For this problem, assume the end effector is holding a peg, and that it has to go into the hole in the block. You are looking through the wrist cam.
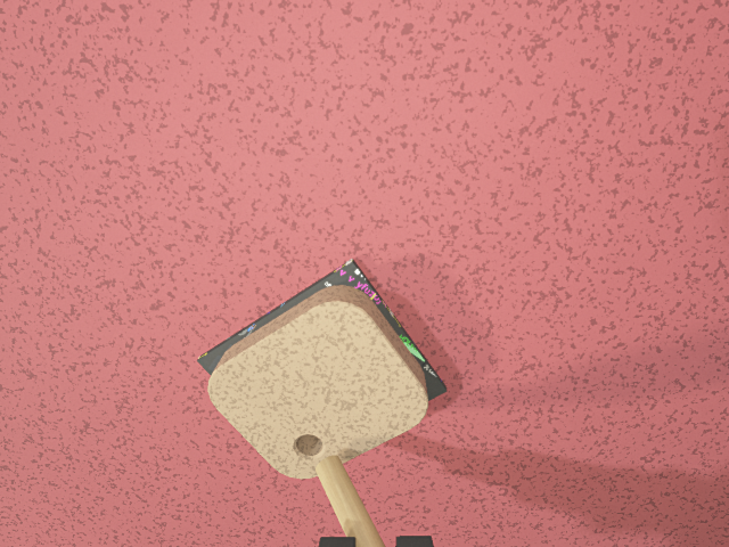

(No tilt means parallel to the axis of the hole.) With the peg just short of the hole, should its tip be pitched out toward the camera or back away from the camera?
Back away from the camera

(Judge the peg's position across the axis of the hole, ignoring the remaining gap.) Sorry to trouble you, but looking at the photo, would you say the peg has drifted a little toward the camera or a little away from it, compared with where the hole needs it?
away

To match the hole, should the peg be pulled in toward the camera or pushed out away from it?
Pulled in

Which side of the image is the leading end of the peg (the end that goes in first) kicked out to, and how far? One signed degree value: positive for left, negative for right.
33°

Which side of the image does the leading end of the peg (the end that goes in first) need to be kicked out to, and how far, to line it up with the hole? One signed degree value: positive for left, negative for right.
-33°

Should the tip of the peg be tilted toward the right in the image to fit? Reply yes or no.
yes

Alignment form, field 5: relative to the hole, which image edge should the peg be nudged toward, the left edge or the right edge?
Left edge
